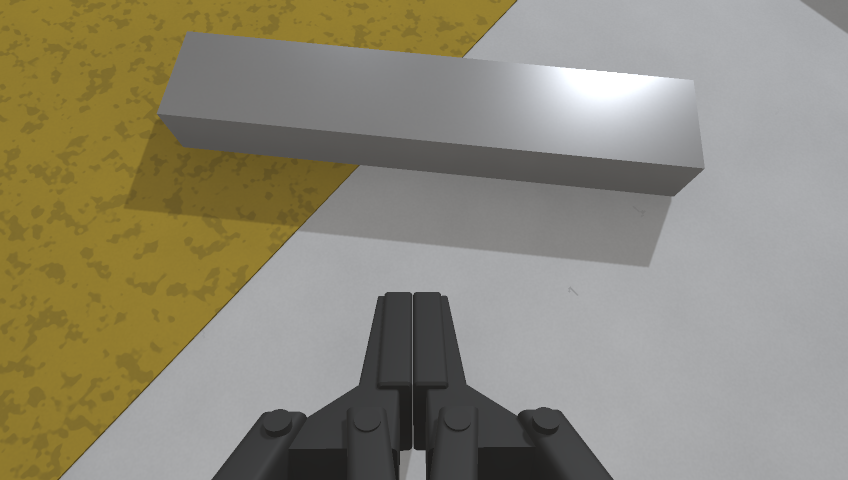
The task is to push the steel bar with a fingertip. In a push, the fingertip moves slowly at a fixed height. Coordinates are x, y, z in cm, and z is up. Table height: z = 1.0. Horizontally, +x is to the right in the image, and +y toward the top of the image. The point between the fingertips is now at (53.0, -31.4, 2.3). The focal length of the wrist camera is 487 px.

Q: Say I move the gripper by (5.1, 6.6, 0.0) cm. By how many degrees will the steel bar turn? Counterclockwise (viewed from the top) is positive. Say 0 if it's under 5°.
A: 16
